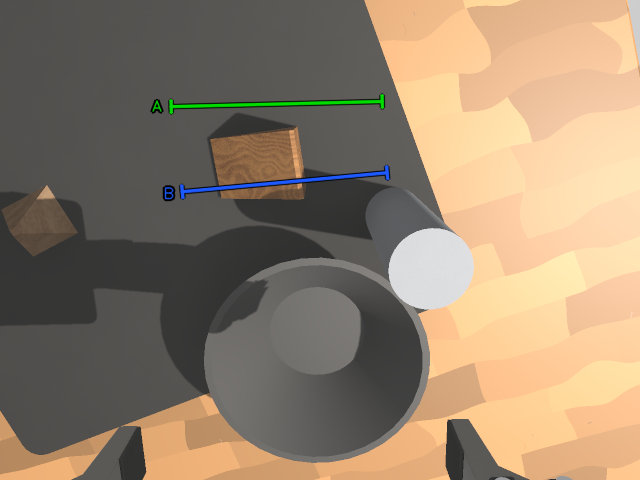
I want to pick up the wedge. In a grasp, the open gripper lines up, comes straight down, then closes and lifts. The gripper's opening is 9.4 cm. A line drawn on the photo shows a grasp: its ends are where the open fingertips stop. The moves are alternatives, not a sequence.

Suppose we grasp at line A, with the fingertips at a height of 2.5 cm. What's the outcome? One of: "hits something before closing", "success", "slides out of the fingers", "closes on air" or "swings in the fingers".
closes on air

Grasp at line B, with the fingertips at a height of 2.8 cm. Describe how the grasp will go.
A finger hits the cylinder on the way in.
